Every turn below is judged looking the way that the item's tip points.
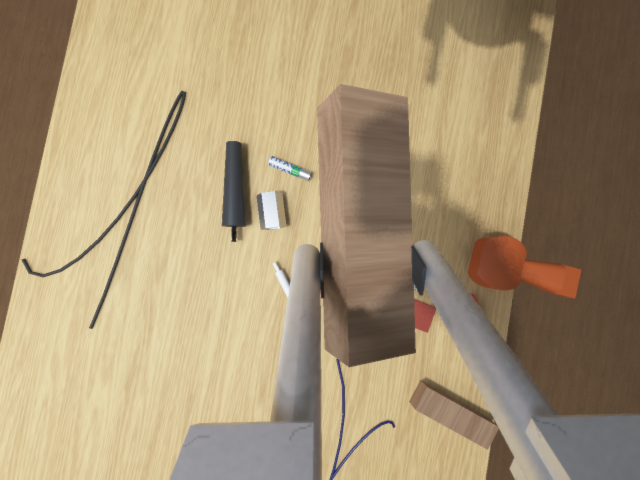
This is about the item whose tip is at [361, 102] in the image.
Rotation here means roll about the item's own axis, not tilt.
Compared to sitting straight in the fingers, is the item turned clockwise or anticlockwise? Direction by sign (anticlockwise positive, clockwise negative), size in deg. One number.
-25
